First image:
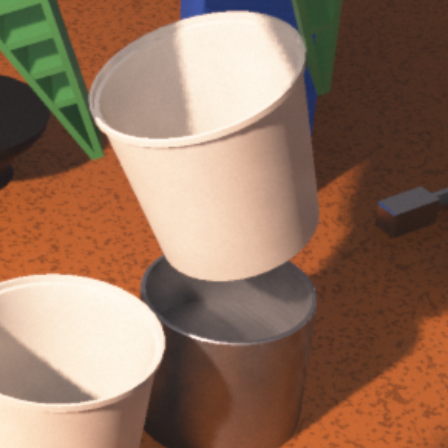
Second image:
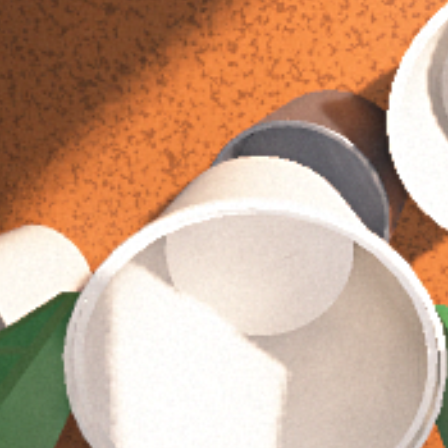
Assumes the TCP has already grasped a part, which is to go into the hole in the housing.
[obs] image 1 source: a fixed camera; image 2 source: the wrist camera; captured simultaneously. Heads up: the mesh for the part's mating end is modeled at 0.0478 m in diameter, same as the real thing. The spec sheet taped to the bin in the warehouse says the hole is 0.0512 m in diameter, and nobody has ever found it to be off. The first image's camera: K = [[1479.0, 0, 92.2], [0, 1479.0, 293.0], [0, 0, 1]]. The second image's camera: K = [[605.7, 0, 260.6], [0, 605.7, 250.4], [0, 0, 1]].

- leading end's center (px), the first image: [239, 227]
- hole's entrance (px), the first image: [228, 290]
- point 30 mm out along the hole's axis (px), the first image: [237, 207]
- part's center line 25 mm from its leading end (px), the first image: [220, 160]
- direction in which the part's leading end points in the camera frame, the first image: [0.28, 0.74, 0.62]
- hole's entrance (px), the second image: [291, 218]
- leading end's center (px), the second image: [259, 252]
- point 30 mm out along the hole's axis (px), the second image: [254, 263]
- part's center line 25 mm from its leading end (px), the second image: [257, 298]
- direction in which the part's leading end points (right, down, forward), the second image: [0.01, -0.38, 0.93]
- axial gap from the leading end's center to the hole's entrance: 22.6 mm
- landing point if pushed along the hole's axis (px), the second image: [286, 219]
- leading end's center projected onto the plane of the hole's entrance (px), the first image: [232, 289]
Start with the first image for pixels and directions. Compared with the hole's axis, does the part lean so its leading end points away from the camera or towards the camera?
away
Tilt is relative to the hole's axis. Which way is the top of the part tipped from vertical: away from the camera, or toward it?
toward
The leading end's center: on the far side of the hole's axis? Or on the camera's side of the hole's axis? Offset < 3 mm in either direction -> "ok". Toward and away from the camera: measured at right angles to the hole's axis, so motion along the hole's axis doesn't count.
ok
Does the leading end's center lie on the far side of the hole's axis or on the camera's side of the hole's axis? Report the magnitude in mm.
0.8 mm to the far side
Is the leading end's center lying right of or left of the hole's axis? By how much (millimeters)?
1.3 mm right
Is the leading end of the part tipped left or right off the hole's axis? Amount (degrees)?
18° right
